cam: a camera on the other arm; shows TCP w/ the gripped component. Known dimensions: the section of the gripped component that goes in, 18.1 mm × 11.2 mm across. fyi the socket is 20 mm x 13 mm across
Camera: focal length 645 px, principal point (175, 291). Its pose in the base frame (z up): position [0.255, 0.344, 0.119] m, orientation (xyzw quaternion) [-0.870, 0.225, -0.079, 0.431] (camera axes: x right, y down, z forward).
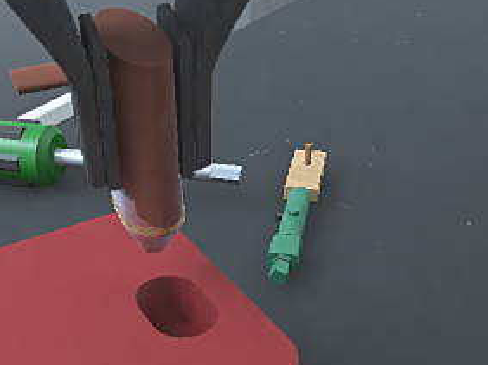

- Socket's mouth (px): (175, 304)
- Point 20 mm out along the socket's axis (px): (168, 216)
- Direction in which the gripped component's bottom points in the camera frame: [0.05, 0.73, 0.68]
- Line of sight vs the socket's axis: 51°
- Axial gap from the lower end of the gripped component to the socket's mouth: 10 mm
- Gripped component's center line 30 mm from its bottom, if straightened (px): (136, 89)
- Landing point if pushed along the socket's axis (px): (154, 278)
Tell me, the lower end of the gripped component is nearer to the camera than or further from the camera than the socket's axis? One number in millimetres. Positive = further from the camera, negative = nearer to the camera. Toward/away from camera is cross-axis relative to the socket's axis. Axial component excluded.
9
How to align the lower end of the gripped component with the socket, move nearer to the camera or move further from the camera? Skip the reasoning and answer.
Nearer
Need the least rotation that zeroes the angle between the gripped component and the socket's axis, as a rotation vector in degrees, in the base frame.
[-4, 2, 0]
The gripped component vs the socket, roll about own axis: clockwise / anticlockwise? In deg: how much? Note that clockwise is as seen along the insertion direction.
Clockwise, 8°
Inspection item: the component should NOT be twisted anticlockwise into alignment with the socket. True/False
False
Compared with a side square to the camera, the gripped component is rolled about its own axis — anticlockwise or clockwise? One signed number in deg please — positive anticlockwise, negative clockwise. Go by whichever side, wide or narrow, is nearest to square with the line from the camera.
15
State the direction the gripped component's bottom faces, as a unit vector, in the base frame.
[0.03, 0.07, -1.00]
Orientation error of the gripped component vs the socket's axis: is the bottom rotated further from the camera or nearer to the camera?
Further
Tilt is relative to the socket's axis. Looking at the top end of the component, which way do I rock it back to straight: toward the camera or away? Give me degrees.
Away from the camera, 5°
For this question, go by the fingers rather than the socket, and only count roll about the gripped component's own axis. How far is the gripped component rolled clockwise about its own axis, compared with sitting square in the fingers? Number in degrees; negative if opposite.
-6
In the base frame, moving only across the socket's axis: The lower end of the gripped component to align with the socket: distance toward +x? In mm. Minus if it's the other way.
0
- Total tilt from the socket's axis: 5°
